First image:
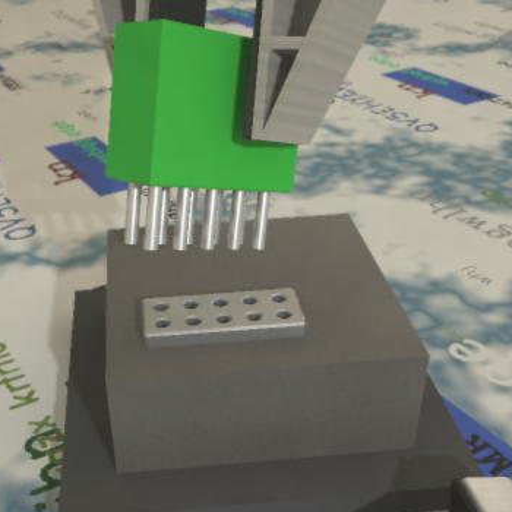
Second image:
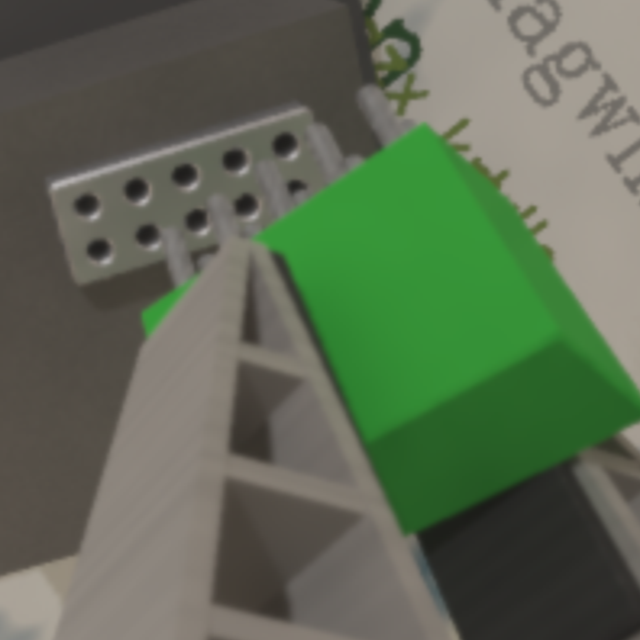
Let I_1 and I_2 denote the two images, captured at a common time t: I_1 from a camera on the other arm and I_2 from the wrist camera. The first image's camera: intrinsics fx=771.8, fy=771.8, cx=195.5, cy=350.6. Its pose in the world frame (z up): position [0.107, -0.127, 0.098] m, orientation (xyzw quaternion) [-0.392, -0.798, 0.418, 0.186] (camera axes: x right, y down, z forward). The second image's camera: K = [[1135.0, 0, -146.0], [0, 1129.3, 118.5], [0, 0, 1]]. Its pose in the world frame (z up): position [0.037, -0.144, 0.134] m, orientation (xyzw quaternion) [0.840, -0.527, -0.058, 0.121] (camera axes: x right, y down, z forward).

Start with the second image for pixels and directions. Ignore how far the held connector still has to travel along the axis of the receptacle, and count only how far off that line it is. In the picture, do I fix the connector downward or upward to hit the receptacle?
Fix it downward in the picture.
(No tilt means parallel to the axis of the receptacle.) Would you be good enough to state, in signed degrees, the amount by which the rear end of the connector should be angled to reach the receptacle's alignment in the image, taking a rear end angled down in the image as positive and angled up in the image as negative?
-21°
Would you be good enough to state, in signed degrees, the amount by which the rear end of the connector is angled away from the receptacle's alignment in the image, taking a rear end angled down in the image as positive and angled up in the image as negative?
+21°
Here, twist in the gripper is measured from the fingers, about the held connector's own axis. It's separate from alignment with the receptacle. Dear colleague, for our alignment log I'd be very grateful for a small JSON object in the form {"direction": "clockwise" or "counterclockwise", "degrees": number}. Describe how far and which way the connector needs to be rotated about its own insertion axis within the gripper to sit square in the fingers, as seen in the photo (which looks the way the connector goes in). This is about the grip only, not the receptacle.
{"direction": "counterclockwise", "degrees": 19}
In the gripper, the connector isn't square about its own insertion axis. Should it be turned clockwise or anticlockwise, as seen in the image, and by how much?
anticlockwise, 19°
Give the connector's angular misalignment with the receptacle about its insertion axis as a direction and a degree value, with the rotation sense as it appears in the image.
anticlockwise 32 deg
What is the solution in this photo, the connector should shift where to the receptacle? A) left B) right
A
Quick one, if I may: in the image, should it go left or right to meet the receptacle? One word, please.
left
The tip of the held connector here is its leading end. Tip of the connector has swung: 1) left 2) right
2
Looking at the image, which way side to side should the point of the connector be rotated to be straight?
Left
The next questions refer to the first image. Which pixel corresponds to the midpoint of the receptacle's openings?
(221, 309)
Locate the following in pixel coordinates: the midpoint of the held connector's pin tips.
(196, 245)
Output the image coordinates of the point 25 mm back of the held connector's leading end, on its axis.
(213, 70)
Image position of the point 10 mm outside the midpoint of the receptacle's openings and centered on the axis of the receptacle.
(221, 257)
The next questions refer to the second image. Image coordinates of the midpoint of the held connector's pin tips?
(283, 183)
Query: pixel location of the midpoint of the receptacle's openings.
(192, 199)
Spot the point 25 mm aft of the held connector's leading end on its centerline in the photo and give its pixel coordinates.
(389, 421)
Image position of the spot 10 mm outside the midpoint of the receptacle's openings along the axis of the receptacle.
(227, 235)
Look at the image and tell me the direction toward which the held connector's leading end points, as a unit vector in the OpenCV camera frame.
[0.02, -0.60, 0.80]
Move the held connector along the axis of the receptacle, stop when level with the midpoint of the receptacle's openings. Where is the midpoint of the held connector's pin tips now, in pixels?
(221, 133)
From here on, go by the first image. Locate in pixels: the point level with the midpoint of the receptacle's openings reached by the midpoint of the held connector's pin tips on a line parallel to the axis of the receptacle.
(199, 330)
